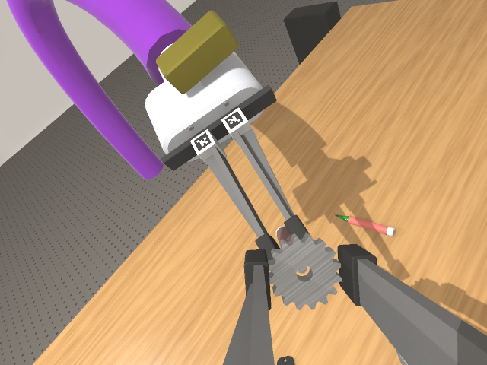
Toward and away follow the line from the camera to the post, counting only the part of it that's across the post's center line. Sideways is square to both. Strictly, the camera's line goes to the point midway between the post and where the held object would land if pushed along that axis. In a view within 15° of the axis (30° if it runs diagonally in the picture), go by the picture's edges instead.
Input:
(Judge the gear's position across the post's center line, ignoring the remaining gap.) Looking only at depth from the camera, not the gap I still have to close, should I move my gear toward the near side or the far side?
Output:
Toward the far side.

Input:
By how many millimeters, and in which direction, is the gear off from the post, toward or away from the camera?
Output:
9 mm toward the camera
